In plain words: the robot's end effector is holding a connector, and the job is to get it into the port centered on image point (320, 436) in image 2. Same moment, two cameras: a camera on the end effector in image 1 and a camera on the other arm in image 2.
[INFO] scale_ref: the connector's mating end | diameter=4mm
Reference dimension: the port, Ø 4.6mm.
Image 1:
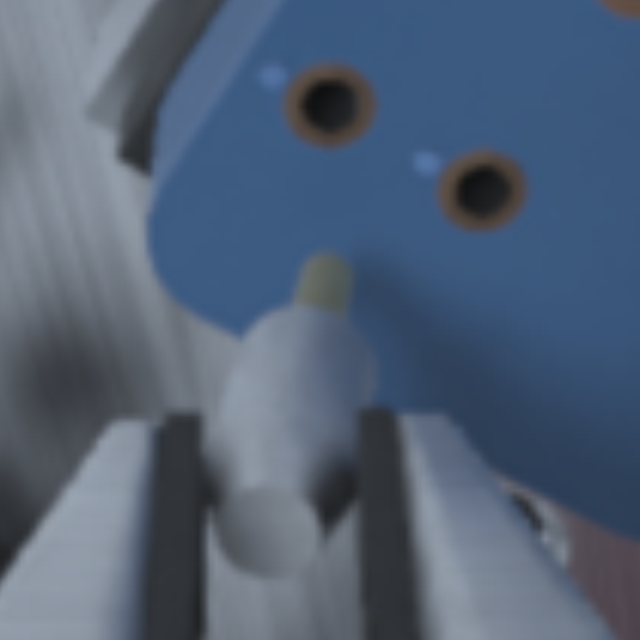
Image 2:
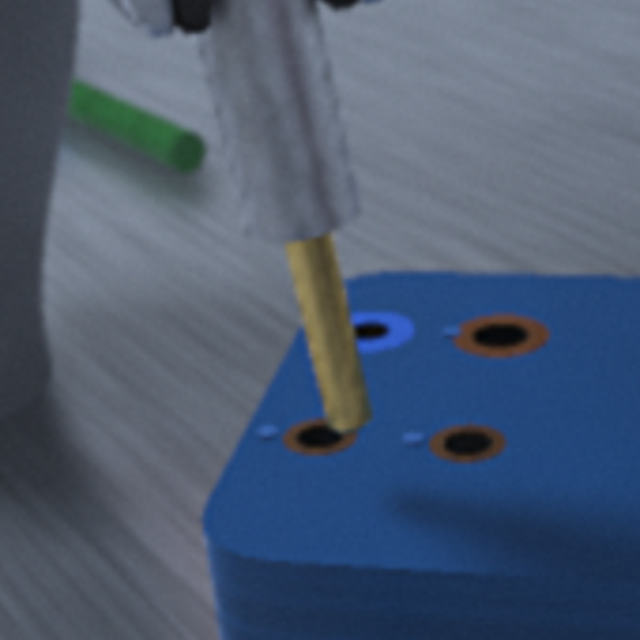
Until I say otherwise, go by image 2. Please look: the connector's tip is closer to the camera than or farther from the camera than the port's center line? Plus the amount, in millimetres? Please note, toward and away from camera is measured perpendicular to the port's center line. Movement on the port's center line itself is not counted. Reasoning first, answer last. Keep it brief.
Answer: Image 2: tip at x=352, y=425, port at x=320, y=436
Image 1: tip at x=328, y=274, port at x=330, y=105
Let g be the gap along the axis, d the offset away from image 2's camera, and s the offset to the right in image 2
s ≈ 2.9 mm
In image 2 it looks 0.7 mm out along the axis: 0.88 g + 0.48 d - 0.01 s = 0.7
In image 1 it looks 12.7 mm out along the axis: 0.39 g - 0.86 d + 0.33 s = 12.7
Solving: g = 6.6 mm, d = -10.6 mm
So: Closer, 10.6 mm

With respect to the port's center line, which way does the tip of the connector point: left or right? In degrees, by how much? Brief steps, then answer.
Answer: Tip at x=352, y=425
30 mm back along its center line: x=267, y=66
If it were straight, that would be at x=323, y=66
The difference has a component of 56.0 px left
At about 13.38 px/mm, that's 56.0 / 13.38 = 4.2 mm
Its tail end leans asin(4.2 / 30) = 8° that way, so its tip points right
So: Right, 8°

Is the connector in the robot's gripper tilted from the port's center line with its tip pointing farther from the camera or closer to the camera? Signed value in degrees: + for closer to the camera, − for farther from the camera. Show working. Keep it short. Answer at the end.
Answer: If it were straight, the connector would be seen about 62° from end-on
It's seen about 66° from end-on
Its tail end leans 66 - 62 = 4° farther from the camera, so its tip points closer to the camera
So: 4

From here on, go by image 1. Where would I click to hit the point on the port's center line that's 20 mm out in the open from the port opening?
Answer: x=338, y=222

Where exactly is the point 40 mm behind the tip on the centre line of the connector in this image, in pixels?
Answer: x=269, y=520

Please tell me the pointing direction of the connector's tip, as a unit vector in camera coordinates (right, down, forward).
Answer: [0.15, -0.24, 0.96]

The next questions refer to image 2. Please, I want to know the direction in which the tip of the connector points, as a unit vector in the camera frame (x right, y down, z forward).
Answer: [0.20, 0.81, 0.54]

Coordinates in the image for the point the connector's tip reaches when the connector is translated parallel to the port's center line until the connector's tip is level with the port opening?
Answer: x=357, y=492

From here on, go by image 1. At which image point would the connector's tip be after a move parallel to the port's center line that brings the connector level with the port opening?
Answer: x=325, y=235
